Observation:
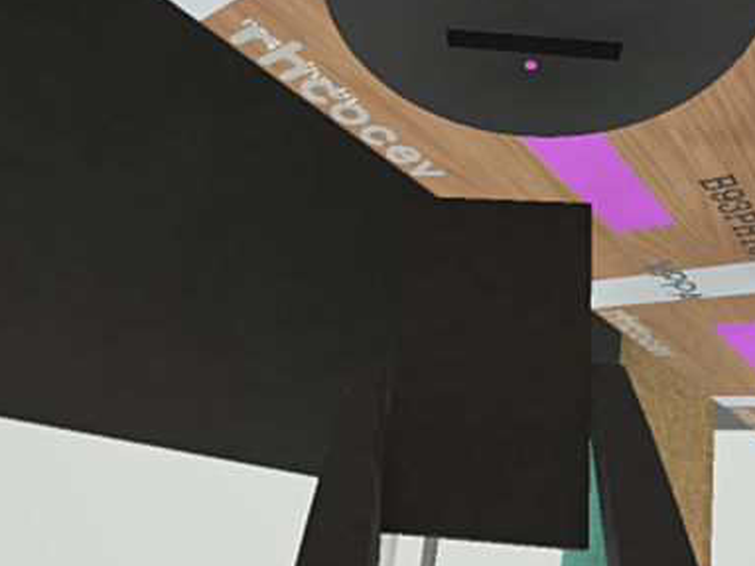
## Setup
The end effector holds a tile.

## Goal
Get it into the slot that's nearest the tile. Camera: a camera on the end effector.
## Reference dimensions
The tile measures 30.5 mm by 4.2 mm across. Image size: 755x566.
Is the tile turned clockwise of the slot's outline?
No.

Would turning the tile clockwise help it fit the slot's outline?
Yes.

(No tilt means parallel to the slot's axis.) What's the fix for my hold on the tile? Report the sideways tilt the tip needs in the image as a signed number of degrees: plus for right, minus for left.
3°

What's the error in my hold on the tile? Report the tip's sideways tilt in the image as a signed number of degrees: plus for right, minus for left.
-3°

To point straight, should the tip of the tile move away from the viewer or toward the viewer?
toward

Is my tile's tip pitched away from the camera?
Yes.

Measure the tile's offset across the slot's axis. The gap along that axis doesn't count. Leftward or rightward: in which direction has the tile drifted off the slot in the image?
Leftward

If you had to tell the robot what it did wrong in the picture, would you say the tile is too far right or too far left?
I'd say it's too far left.

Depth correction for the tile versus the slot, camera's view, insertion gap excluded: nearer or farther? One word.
nearer

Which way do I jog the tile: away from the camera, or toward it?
toward

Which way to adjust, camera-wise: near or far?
Near.
